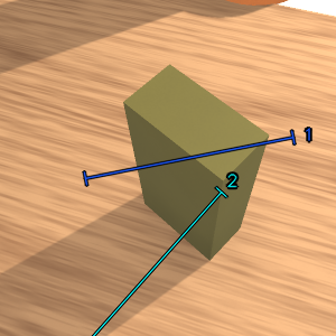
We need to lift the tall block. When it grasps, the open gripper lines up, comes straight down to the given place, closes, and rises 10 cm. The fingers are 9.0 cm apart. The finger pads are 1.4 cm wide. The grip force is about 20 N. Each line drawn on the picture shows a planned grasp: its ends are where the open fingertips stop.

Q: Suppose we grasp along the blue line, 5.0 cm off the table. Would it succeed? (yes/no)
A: yes
